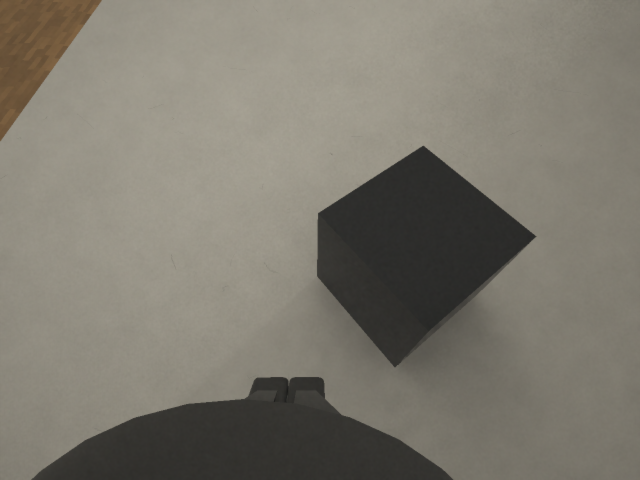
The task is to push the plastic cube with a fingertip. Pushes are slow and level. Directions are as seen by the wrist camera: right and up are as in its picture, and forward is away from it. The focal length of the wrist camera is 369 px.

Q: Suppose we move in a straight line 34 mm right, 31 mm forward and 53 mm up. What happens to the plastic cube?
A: It slides, and turns clockwise by about 25° (seen from above).

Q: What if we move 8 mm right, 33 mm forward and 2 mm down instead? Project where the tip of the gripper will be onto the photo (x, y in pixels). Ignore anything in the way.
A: [315, 364]

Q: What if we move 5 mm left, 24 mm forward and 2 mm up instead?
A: [282, 360]
